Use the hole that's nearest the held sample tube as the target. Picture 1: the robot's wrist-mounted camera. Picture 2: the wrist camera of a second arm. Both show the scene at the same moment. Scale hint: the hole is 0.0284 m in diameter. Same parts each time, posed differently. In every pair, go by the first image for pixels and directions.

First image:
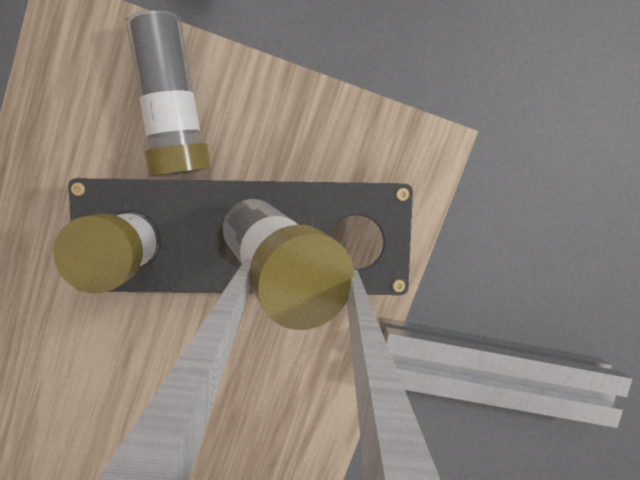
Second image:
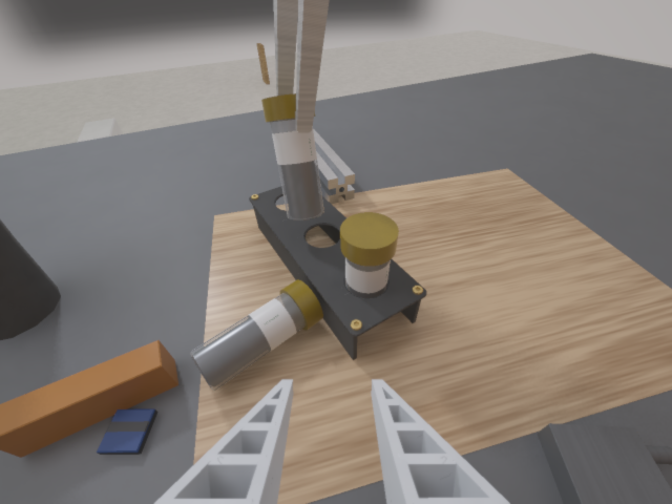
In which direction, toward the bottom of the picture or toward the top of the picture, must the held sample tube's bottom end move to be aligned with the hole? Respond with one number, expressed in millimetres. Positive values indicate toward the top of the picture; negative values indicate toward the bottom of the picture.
-9.6

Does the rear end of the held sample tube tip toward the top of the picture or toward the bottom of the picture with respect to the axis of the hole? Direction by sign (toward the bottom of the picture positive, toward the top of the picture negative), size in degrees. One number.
7

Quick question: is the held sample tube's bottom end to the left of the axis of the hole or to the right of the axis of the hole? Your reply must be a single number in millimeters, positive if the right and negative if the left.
6.3

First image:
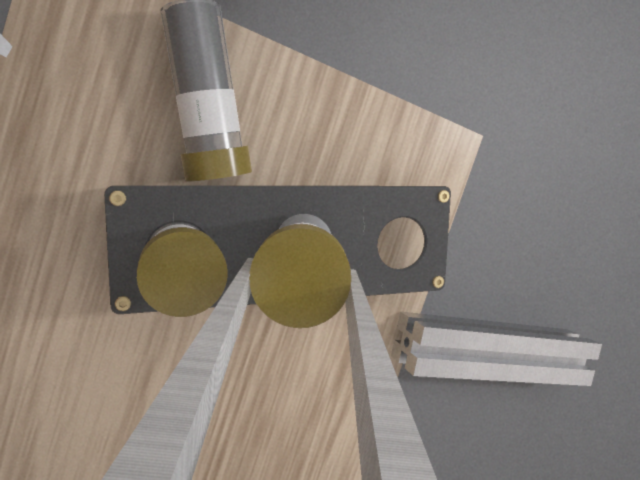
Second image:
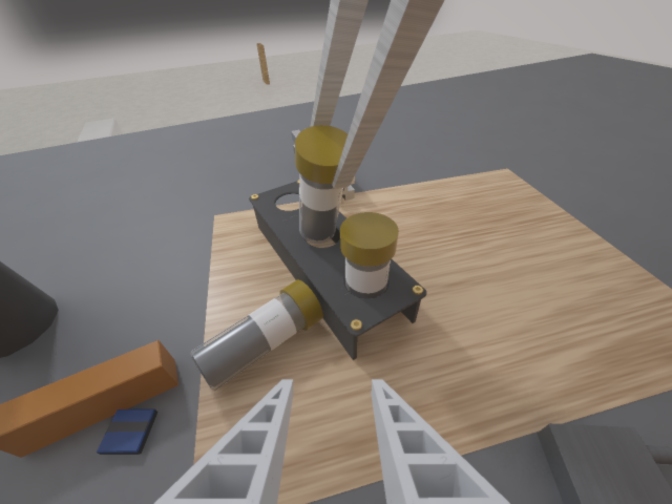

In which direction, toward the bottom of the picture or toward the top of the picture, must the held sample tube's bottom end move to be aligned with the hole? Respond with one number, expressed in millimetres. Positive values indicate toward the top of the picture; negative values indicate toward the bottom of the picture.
-4.3

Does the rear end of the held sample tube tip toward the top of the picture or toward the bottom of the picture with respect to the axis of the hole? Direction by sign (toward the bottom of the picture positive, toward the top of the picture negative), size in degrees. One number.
-2

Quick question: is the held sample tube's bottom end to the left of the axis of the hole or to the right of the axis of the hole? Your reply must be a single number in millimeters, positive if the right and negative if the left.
0.6

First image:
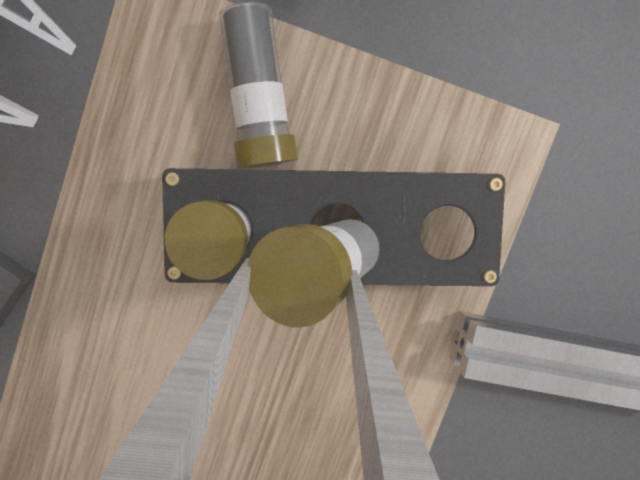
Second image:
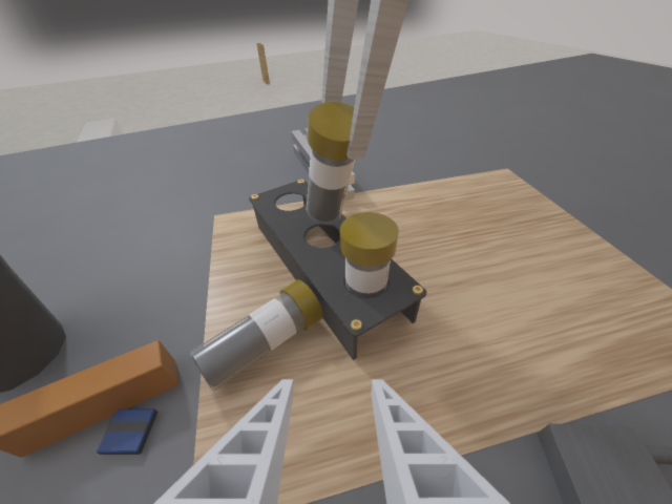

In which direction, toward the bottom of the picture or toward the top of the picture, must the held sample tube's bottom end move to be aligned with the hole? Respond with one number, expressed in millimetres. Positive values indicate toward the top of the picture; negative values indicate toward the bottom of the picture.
6.1

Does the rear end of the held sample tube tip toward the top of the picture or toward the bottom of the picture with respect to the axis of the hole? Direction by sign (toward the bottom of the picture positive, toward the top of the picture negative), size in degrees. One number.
-1

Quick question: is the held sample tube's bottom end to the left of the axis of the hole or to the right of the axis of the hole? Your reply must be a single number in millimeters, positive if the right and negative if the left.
6.4

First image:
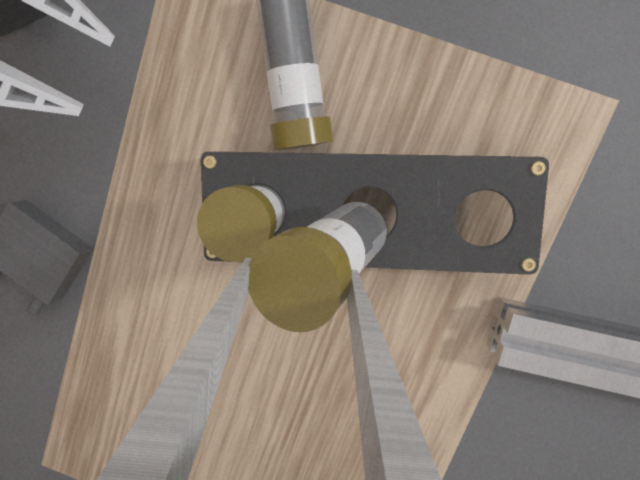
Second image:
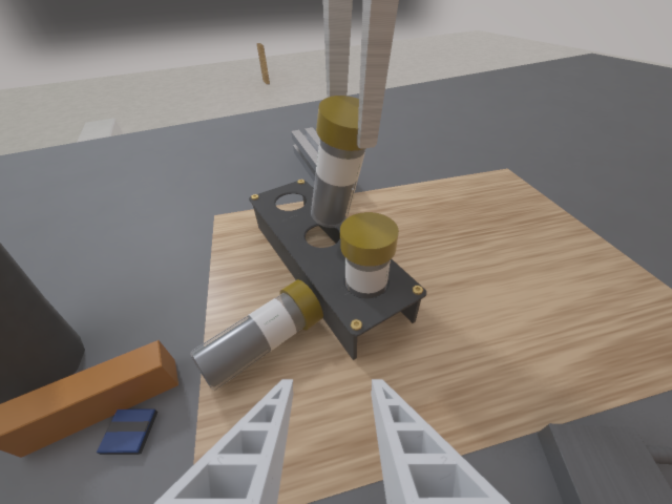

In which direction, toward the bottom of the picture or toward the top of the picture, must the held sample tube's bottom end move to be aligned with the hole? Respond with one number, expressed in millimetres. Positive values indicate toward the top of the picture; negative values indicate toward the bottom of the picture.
4.4

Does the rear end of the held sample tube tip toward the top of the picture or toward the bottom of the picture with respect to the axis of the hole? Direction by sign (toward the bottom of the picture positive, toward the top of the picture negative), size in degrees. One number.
4

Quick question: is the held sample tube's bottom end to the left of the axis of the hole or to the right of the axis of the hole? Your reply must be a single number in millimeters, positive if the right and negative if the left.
-4.1

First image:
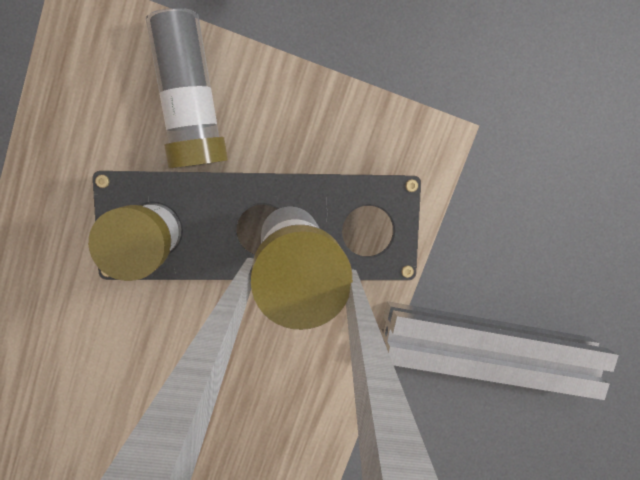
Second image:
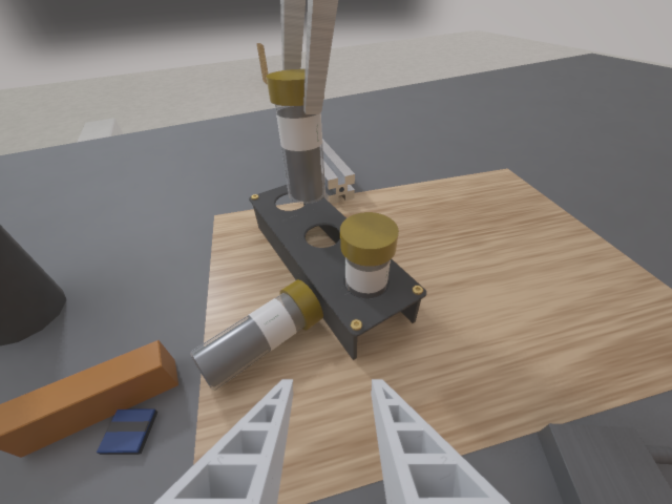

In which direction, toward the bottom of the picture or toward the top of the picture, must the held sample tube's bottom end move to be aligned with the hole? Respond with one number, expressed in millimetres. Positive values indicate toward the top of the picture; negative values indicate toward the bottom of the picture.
-2.6

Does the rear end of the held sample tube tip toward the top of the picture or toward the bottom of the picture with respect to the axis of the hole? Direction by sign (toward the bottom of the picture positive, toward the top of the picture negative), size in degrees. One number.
2

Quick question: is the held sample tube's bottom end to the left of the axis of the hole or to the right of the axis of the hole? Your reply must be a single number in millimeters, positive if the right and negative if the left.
15.0

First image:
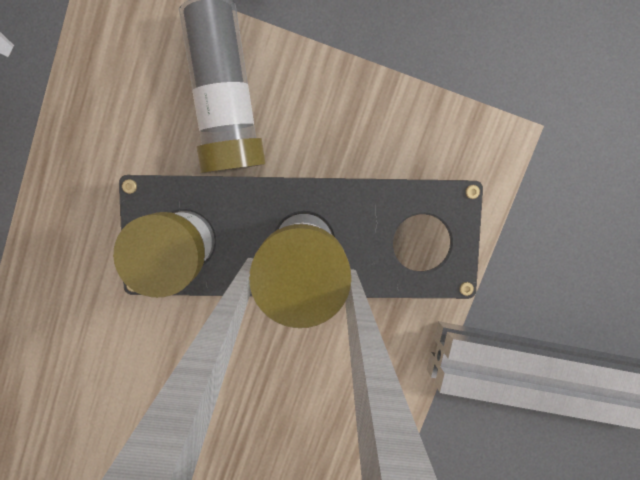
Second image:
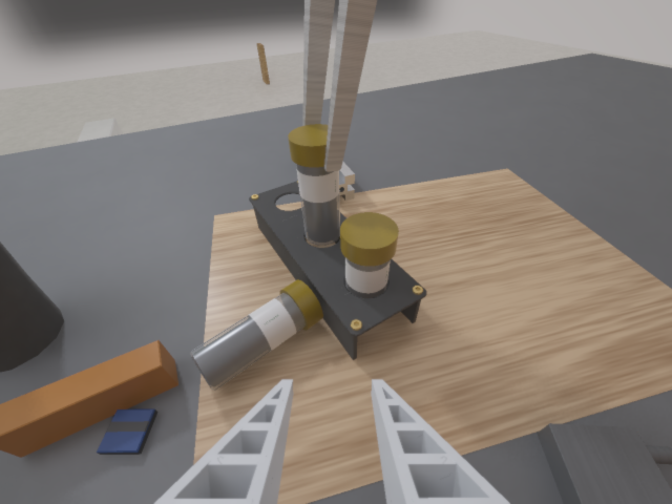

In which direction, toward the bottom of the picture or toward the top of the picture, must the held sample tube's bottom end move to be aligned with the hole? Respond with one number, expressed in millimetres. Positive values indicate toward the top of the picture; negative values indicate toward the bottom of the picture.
0.0

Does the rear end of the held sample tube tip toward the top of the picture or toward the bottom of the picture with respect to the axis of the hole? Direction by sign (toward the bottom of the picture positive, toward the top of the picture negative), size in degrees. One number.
0

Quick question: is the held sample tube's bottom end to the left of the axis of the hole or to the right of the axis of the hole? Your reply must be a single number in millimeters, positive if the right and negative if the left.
0.0
